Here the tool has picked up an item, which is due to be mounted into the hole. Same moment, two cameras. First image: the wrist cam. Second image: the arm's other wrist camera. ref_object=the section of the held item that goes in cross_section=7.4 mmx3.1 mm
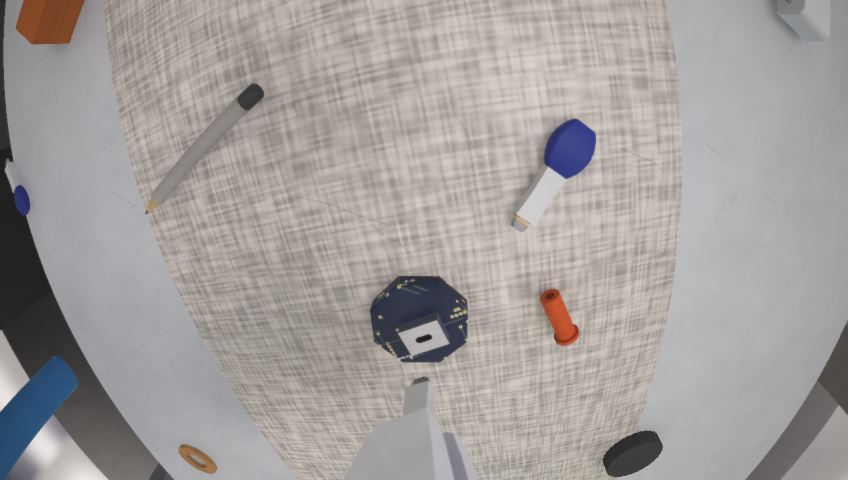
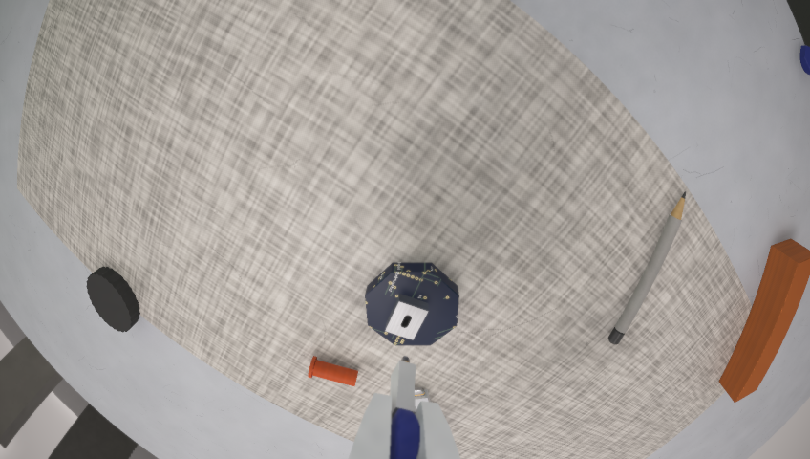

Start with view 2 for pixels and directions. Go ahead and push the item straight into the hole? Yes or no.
Yes. It's lined up and straight, so push it straight in.
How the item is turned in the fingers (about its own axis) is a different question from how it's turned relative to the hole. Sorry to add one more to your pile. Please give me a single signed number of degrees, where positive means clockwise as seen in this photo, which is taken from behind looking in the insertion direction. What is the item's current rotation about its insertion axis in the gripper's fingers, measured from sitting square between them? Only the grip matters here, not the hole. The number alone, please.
8.8
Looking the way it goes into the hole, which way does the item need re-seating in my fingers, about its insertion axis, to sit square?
Counterclockwise
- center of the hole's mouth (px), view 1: (423, 338)
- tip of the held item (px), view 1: (421, 379)
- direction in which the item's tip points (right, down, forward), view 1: [0.04, -0.38, 0.93]
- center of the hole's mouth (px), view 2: (406, 321)
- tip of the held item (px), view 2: (403, 360)
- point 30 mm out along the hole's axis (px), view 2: (403, 368)
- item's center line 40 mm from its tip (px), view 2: (398, 447)
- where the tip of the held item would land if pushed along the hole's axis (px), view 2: (406, 321)
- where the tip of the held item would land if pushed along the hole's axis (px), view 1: (423, 338)
